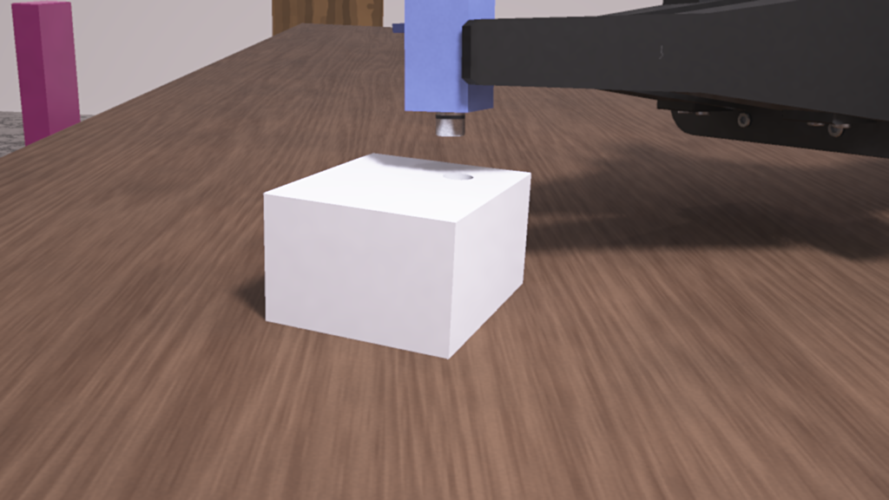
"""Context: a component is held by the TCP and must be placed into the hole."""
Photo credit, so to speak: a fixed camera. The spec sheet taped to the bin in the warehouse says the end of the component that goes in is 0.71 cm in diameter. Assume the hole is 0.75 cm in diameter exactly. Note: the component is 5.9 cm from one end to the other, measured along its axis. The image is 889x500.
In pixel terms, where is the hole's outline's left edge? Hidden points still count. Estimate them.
(442, 176)
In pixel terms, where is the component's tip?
(450, 135)
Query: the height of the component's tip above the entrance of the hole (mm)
9.4
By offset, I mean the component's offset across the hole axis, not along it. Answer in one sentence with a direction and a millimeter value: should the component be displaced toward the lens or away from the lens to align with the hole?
It should be displaced 3.3 mm toward the lens.
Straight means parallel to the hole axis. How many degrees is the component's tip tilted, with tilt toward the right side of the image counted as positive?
2°
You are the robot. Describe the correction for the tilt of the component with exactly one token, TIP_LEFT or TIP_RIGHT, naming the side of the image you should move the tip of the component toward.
TIP_LEFT
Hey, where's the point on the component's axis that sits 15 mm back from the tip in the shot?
(450, 71)
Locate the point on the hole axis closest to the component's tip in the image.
(460, 137)
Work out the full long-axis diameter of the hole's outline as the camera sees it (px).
31
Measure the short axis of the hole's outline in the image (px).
7
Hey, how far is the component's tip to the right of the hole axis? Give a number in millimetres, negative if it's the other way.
-2.4
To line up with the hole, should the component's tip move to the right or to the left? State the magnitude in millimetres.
2.4 mm right
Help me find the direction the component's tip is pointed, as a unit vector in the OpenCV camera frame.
[0.00, 0.98, 0.22]
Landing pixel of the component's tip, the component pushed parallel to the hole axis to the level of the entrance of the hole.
(448, 173)
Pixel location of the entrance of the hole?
(458, 176)
